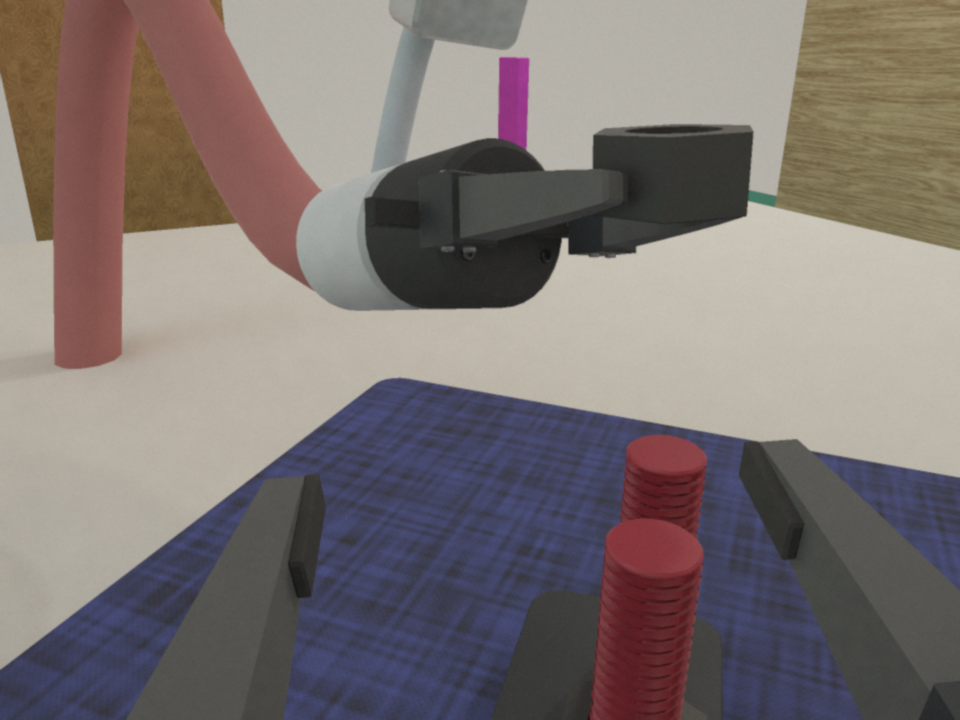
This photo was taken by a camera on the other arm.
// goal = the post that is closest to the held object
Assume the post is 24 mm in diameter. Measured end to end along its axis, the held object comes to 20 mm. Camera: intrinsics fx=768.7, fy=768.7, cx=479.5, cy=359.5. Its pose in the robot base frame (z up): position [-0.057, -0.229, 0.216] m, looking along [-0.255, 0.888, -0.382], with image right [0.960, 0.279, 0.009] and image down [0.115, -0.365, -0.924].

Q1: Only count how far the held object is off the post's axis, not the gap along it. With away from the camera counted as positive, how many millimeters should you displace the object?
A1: -5 mm
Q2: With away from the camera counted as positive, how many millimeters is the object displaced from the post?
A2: 5 mm
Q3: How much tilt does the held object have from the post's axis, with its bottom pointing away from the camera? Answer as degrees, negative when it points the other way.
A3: -1.3
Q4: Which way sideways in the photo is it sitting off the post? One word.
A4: left
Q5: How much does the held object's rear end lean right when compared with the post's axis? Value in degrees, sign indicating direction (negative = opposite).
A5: -3.2
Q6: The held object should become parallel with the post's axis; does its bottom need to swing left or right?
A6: Left
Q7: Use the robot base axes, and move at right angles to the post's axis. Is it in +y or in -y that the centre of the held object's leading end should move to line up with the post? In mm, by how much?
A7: -y, 5 mm
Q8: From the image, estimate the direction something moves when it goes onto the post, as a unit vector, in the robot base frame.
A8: [0.00, 0.00, -1.00]
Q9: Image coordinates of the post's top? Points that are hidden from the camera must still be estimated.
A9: [666, 452]
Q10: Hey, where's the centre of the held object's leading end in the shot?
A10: [669, 209]
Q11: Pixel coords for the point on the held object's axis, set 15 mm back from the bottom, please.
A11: [672, 151]
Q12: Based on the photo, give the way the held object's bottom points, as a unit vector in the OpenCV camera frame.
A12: [0.04, 0.94, 0.35]
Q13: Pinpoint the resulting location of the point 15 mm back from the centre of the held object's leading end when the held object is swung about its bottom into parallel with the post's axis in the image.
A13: [675, 151]
